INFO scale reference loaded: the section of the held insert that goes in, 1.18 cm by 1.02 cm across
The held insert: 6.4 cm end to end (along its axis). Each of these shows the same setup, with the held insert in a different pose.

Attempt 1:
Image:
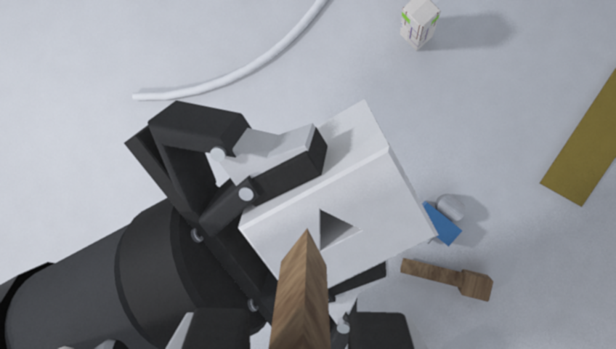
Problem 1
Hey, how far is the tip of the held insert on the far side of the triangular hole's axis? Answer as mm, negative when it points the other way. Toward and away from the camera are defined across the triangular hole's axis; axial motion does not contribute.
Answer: -6
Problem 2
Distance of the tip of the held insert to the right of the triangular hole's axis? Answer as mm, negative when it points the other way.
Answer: -8
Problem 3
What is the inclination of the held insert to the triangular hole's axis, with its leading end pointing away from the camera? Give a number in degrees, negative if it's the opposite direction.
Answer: 4
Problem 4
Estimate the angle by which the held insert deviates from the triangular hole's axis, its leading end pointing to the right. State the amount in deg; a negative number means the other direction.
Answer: 0
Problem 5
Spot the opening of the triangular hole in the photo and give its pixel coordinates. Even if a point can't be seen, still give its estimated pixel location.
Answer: [334, 230]
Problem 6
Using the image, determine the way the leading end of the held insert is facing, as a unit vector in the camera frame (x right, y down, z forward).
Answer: [0.02, -0.33, 0.95]

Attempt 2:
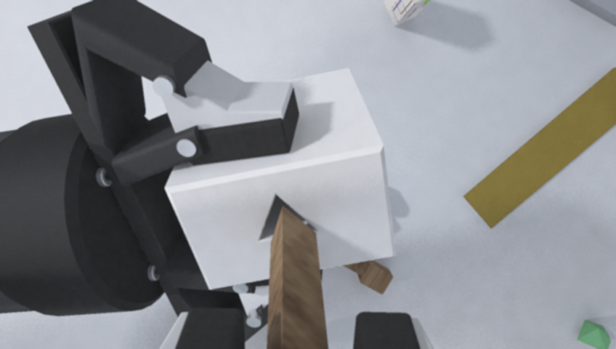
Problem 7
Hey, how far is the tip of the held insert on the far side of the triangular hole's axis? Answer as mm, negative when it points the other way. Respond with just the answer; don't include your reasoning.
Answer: 1
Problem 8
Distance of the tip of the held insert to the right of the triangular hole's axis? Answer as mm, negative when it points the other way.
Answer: 1
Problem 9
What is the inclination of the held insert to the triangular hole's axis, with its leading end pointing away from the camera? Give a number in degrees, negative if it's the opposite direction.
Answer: 0
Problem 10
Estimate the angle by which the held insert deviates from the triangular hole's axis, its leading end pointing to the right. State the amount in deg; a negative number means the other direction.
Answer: 0
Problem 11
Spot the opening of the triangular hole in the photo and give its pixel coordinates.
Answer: [283, 222]
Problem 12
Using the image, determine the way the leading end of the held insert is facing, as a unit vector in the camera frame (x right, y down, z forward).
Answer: [-0.05, -0.51, 0.86]
